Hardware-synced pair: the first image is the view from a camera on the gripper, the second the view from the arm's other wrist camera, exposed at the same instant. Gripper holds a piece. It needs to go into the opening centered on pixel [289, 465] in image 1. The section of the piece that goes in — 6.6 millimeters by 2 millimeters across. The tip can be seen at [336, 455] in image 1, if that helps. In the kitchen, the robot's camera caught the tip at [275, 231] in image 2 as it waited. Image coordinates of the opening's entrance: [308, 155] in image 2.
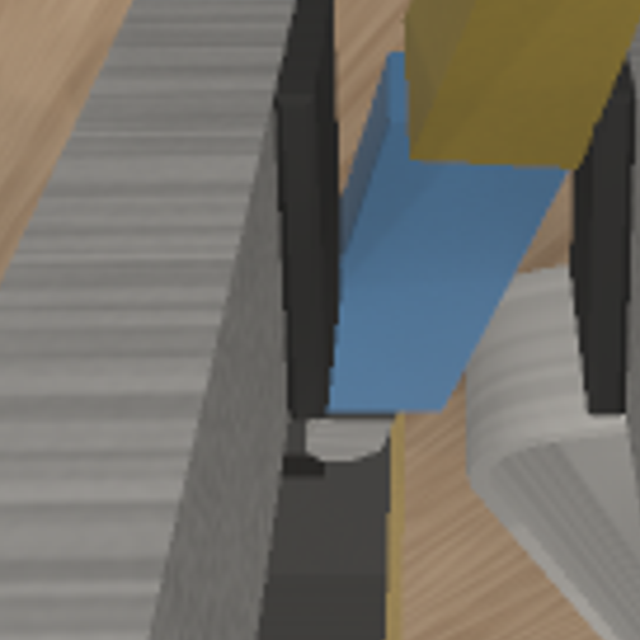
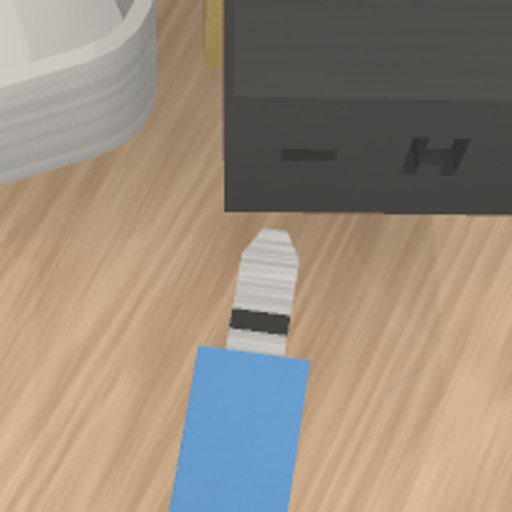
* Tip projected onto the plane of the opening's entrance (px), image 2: [273, 134]
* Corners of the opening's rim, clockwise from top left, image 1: [255, 453], [325, 454], [324, 477], [253, 476]

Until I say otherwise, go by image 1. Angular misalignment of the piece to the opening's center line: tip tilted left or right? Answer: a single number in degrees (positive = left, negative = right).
9
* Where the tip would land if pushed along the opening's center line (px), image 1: [337, 505]
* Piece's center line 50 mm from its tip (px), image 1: [452, 179]

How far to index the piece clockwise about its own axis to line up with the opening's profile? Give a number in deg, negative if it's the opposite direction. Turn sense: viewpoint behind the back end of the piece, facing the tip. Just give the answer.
3
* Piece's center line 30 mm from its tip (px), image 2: [235, 473]

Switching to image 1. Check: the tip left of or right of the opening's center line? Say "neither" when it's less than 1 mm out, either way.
Right

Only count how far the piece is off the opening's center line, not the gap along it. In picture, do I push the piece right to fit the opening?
No
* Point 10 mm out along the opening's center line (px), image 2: [311, 228]
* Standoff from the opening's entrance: 13 mm
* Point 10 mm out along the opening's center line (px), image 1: [286, 425]

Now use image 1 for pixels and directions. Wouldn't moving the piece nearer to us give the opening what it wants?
No

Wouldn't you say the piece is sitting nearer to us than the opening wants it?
Yes

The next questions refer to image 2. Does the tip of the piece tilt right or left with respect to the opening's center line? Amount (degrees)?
Right, 9°

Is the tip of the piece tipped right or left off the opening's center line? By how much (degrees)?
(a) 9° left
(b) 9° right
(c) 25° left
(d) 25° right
b
